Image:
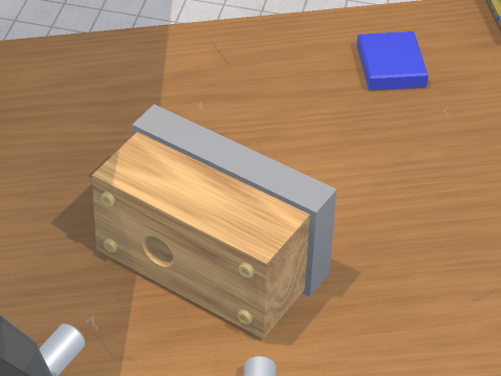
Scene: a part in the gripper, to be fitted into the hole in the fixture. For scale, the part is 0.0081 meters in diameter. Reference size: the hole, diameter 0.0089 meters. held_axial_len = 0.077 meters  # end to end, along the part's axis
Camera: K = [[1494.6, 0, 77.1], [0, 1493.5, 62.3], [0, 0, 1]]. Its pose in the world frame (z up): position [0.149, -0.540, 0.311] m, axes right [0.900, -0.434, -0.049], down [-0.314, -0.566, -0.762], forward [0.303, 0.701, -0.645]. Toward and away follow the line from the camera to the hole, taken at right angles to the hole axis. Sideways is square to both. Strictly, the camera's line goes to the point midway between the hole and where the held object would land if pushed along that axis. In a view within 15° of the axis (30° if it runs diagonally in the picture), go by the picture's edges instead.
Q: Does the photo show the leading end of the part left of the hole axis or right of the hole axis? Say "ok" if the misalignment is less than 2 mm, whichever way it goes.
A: ok
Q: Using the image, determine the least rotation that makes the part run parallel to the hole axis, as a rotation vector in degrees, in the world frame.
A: [-1, 3, 0]
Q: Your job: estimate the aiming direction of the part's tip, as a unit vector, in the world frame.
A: [0.89, 0.45, 0.05]
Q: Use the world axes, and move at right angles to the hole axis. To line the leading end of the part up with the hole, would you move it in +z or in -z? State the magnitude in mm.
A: 1.2 mm +z
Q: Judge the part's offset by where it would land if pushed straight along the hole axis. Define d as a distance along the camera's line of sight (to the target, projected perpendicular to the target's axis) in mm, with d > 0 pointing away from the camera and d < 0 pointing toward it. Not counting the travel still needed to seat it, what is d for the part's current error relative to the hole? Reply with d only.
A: 1.8
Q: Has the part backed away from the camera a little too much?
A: Yes
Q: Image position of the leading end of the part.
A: [74, 333]
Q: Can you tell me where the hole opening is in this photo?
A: [157, 251]
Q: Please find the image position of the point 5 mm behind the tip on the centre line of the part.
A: [62, 347]
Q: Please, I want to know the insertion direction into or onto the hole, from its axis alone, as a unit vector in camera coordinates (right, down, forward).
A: [0.61, -0.53, 0.58]
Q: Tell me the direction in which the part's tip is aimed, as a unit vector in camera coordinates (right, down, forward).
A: [0.61, -0.57, 0.55]
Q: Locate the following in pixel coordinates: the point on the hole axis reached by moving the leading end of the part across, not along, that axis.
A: [79, 333]
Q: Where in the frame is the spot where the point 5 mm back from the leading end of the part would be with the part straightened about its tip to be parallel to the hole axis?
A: [62, 346]
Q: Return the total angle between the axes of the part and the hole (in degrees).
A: 3
